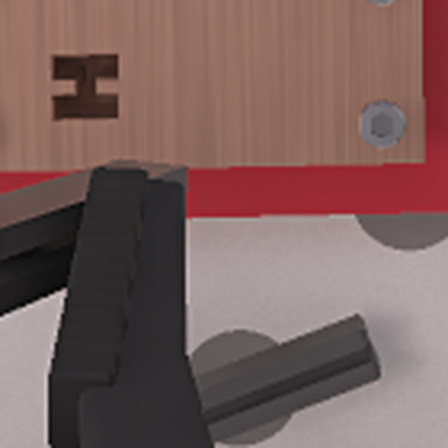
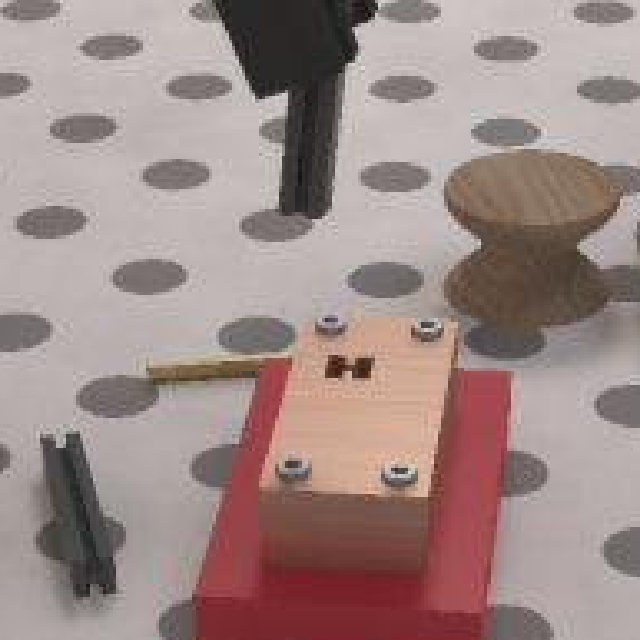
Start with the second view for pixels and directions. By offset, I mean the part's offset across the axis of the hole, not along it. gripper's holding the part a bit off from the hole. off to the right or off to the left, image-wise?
to the left
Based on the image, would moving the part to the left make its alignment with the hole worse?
Yes
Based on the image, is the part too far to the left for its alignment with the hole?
Yes
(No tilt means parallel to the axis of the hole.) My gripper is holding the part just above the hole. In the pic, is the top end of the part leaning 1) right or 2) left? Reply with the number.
1
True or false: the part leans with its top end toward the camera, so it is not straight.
False
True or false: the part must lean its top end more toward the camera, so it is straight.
True
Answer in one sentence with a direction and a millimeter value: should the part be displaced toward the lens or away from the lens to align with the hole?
It should be displaced 10.4 mm away from the lens.
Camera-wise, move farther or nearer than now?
Farther
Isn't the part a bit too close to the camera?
Yes
